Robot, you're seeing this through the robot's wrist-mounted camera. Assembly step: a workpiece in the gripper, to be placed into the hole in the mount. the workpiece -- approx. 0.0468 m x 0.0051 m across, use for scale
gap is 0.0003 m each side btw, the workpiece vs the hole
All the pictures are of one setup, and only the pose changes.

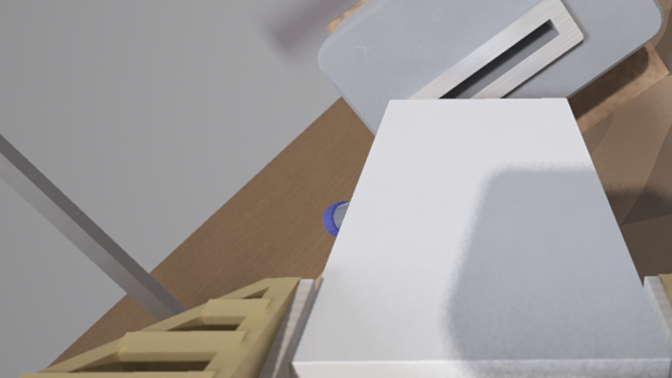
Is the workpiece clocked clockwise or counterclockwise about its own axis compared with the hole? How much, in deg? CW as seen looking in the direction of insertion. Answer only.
clockwise, 35°

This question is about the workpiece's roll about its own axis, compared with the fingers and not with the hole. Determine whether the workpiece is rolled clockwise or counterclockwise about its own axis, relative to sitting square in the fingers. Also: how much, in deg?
0°
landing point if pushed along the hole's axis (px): (471, 86)
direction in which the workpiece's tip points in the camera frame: [0.00, -0.36, 0.93]

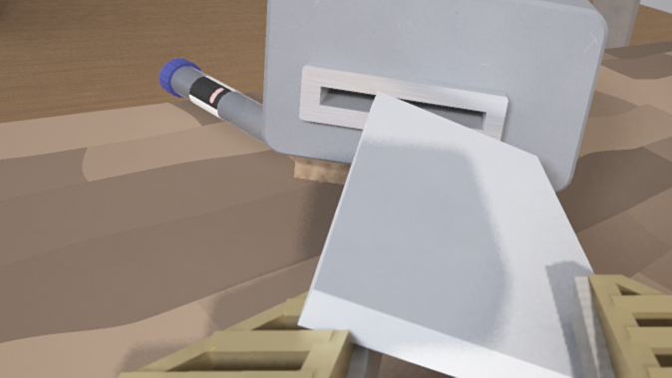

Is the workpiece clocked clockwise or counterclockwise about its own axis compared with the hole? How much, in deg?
clockwise, 15°

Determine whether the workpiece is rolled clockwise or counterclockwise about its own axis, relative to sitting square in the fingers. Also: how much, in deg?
clockwise, 25°
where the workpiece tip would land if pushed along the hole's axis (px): (457, 116)
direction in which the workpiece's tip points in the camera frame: [-0.08, -0.27, 0.96]

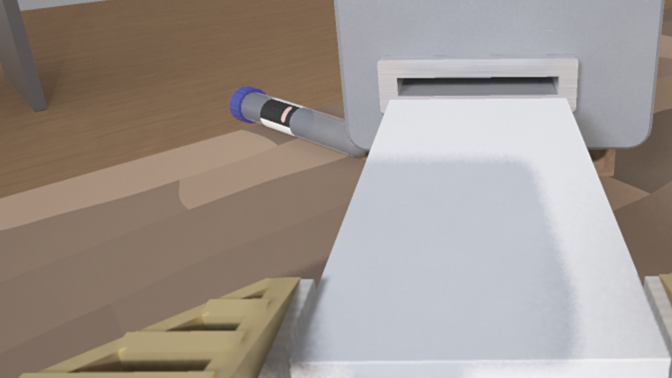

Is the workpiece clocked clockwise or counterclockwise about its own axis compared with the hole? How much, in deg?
0°

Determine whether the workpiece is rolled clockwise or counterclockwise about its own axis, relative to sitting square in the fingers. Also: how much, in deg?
0°
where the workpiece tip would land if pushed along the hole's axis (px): (478, 86)
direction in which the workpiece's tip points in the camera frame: [0.00, -0.36, 0.93]
